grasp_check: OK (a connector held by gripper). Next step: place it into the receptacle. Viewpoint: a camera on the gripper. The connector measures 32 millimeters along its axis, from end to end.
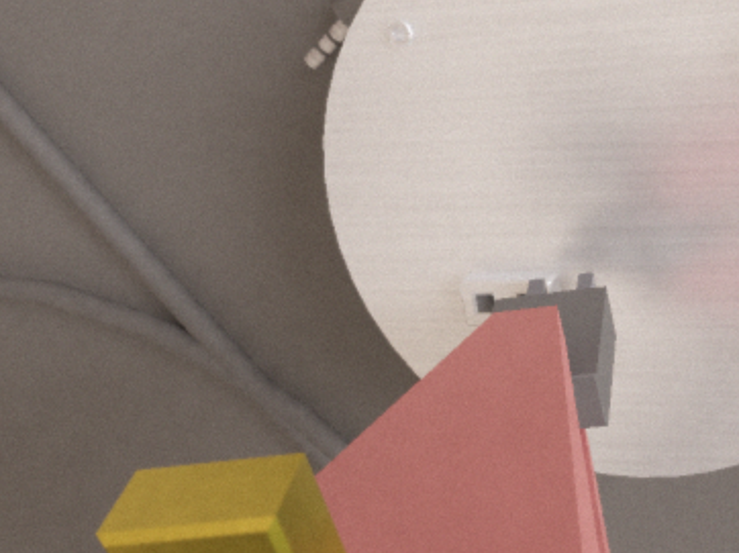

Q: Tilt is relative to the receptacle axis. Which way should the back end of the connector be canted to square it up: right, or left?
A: It should be canted left.
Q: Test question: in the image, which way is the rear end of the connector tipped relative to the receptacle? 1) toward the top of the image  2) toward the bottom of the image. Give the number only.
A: 2
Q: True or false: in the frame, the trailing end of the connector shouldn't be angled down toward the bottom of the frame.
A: True
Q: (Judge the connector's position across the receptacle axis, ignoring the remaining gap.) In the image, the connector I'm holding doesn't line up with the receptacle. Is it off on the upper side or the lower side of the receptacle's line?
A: upper
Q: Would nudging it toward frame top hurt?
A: Yes
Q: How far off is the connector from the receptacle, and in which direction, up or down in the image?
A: 6 mm up
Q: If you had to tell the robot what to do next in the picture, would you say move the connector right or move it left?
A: I'd say move it left.
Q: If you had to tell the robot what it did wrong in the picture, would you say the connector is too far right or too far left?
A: I'd say it's too far right.
